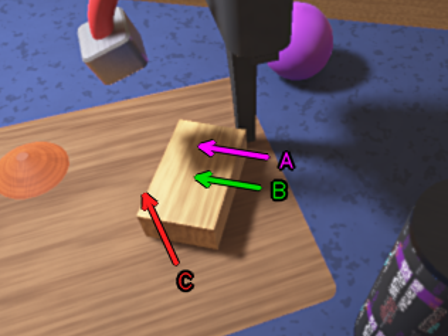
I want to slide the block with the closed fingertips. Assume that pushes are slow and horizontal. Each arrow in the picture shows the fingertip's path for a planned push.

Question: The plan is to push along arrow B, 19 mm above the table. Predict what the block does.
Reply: It slides along with almost no turn.
